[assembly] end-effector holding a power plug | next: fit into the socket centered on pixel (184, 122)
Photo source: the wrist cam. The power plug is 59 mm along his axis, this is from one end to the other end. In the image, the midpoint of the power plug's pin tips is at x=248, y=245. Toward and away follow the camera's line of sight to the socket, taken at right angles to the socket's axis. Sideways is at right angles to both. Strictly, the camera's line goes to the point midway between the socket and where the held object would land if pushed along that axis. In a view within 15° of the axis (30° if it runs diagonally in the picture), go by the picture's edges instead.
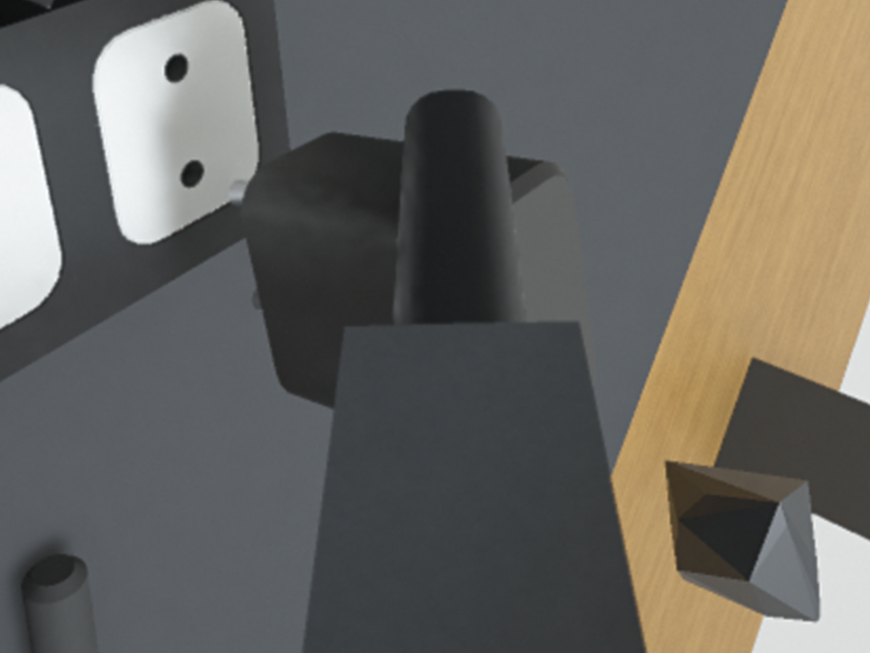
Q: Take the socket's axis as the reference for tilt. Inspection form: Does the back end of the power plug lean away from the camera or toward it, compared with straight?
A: The back end leans 6° toward the camera.

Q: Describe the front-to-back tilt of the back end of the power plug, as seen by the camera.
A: Leaning toward the camera

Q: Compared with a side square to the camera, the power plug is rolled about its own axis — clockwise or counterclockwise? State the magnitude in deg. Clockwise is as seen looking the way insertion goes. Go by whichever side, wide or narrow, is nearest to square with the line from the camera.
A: counterclockwise, 36°

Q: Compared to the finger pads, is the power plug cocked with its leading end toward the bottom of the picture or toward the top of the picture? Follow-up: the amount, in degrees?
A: down, 10°

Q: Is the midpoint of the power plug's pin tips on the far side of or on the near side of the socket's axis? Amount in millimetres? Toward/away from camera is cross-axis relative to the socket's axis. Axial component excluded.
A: far side, 16 mm

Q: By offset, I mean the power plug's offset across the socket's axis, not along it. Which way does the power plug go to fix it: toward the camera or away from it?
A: Toward the camera, 16 mm.

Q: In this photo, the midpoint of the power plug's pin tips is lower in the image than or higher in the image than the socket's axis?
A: lower

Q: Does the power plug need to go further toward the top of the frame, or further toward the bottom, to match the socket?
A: Further toward the top

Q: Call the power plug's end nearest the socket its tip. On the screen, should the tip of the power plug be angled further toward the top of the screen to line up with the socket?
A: Yes

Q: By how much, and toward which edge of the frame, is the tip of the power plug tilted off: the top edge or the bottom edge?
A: 8° toward the bottom edge
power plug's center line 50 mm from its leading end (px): x=490, y=305
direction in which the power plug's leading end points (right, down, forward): [-0.77, -0.05, 0.63]
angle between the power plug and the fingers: 52°
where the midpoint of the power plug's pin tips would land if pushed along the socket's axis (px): x=211, y=227
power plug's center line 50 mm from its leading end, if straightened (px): x=492, y=359
